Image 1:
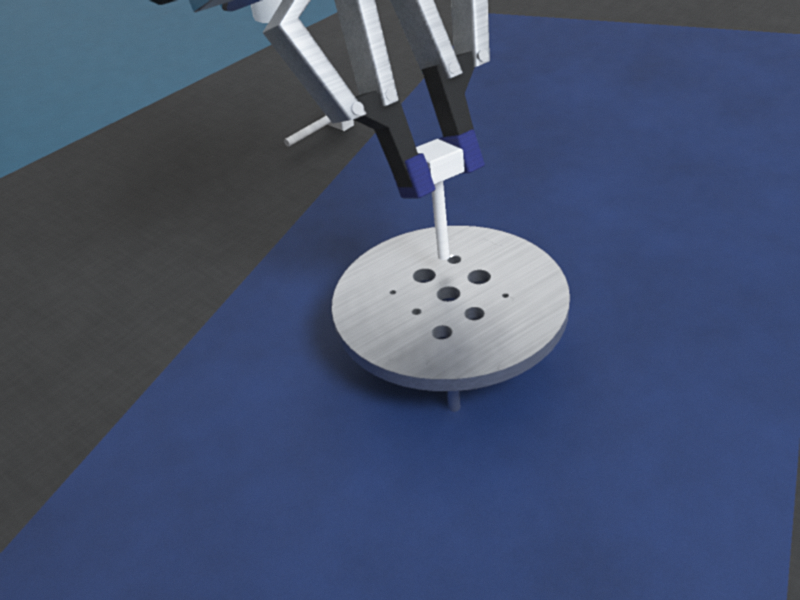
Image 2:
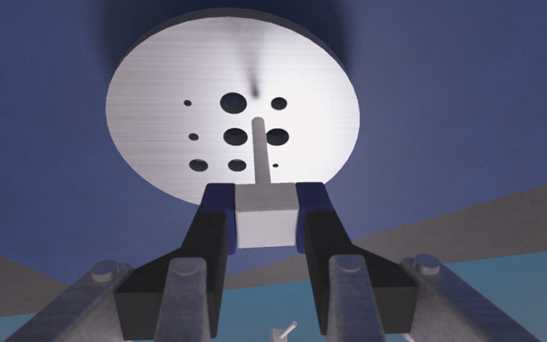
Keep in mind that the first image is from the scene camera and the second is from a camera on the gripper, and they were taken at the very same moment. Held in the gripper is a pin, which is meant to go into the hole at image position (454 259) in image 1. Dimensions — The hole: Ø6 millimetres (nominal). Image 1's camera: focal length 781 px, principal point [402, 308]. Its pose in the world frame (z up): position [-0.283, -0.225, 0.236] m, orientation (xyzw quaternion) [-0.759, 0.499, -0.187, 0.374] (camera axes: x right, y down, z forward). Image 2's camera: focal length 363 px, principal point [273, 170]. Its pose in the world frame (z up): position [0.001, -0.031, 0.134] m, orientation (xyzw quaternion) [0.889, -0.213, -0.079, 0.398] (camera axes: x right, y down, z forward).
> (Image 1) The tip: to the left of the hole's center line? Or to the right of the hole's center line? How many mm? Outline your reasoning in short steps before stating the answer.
Tip at [443, 256], hole at [454, 259]
Gap along the axis ≈ 7.1 mm
Pushed straight in, it lands at [444, 269]
Its miss has a component of 10.4 px left
Scale that way ≈ 2.27 px/mm
Offset = 10.4 / 2.27 = 4.6 mm
Answer: left, 4.6 mm
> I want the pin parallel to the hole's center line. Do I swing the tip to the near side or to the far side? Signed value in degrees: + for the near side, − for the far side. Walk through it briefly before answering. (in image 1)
If it were straight, the pin would be seen about 53° from end-on
It's seen about 59° from end-on
Its rear end leans 59 - 53 = 6° to the far side, so its tip points to the near side
Answer: -6
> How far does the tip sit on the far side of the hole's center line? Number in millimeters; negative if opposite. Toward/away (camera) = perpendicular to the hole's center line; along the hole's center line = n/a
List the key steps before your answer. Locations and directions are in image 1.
Image 1: tip at [443, 256], hole at [454, 259]
Image 2: tip at [257, 122], hole at [278, 103]
Let g be the gap along the axis, d the offset away from image 1's camera, and s the offset to the right in image 1
s ≈ -4.6 mm
In image 1 it looks 1.4 mm out along the axis: 0.8 g + 0.61 d + 0.01 s = 1.4
In image 2 it looks 6.0 mm out along the axis: 0.61 g - 0.59 d + 0.53 s = 6.0
Solving: g = 7.1 mm, d = -7.0 mm
Answer: -7.0
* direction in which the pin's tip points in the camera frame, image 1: [0.11, 0.82, 0.57]
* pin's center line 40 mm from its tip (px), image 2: [264, 202]
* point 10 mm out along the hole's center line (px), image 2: [280, 121]
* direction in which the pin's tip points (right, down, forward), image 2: [-0.08, -0.67, 0.73]
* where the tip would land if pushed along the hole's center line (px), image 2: [257, 109]
